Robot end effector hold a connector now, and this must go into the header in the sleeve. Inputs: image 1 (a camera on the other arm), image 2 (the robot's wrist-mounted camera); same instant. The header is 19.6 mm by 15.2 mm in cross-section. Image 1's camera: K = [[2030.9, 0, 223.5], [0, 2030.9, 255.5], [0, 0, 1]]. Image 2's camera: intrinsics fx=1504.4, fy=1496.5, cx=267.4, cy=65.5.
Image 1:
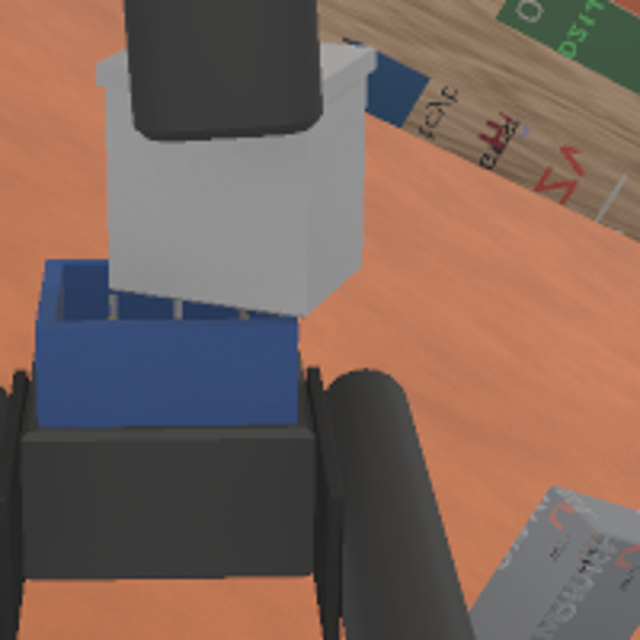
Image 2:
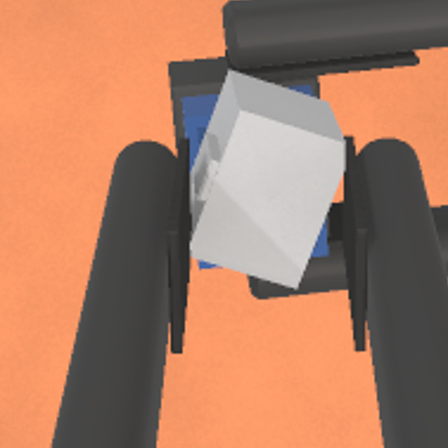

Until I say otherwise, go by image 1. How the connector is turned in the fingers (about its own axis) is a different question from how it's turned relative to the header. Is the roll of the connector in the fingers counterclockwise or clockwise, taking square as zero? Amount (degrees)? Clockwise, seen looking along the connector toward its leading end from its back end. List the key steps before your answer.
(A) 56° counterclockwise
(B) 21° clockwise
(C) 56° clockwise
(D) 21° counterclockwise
Across its leading end, its midline runs from (143, 266) to (335, 293)
Square in the fingers, that would run from (134, 278) to (341, 281)
So it's rolled about 21° clockwise
Final answer: B
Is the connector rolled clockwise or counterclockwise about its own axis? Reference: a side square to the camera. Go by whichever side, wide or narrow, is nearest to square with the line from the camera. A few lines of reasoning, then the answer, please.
Across its leading end, its midline runs from (143, 266) to (335, 293)
Square to the camera, that would run from (133, 279) to (341, 280)
So it's rolled about 22° clockwise
Final answer: clockwise
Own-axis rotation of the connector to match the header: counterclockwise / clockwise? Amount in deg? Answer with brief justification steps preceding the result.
Across its leading end, its midline runs from (143, 266) to (335, 293)
Matched to the header, that would run from (133, 281) to (341, 278)
So it's rolled about 25° clockwise
Final answer: counterclockwise, 25°
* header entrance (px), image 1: (166, 290)
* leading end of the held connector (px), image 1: (237, 279)
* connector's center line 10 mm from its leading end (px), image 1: (237, 174)
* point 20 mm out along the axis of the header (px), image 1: (164, 76)
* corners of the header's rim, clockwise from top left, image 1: (62, 264), (269, 262), (278, 318), (54, 321)
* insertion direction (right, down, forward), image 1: [0.00, 0.95, 0.32]
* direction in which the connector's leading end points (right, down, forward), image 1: [0.00, 0.95, 0.32]
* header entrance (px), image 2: (257, 187)
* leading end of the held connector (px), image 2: (255, 146)
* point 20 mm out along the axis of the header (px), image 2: (270, 243)
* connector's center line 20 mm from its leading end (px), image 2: (268, 198)
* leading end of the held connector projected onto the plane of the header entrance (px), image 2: (254, 144)
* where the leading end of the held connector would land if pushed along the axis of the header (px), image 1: (237, 290)
